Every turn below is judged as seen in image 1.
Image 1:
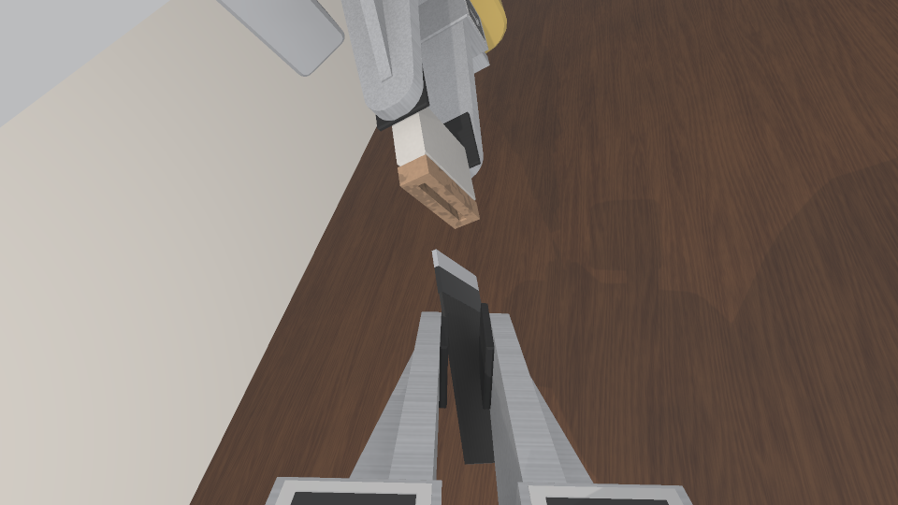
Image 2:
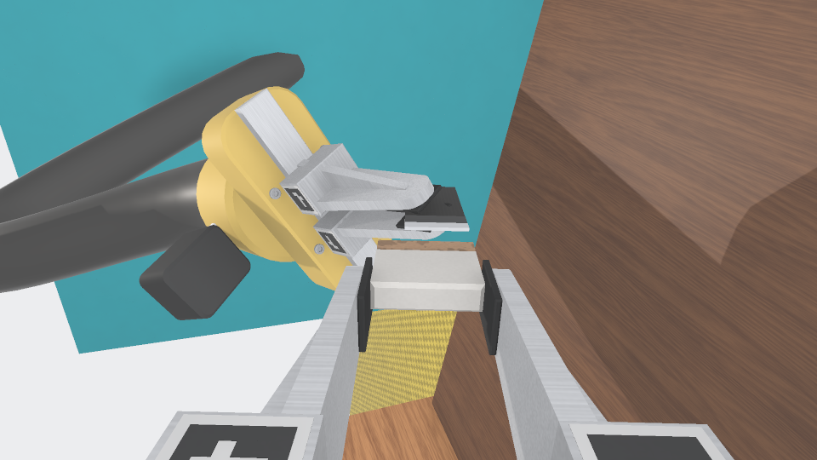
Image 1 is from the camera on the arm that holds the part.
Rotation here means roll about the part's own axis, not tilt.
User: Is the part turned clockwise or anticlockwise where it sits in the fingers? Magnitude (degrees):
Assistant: 29.7° anticlockwise
